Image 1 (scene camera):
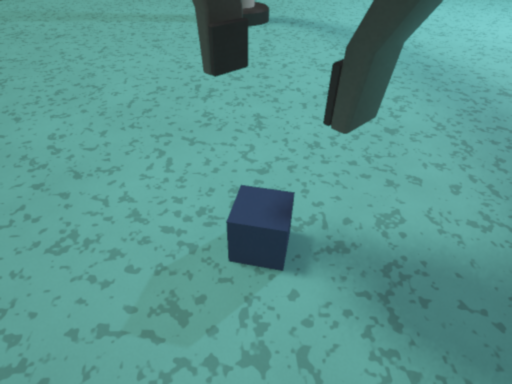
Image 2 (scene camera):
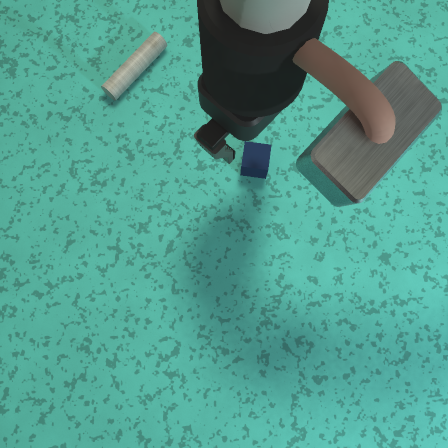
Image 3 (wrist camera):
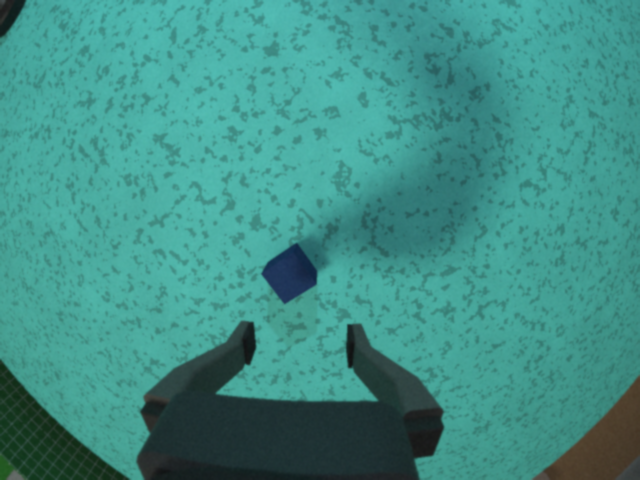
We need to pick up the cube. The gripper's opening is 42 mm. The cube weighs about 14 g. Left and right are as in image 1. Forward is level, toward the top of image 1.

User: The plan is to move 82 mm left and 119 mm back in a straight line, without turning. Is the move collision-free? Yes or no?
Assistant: Yes
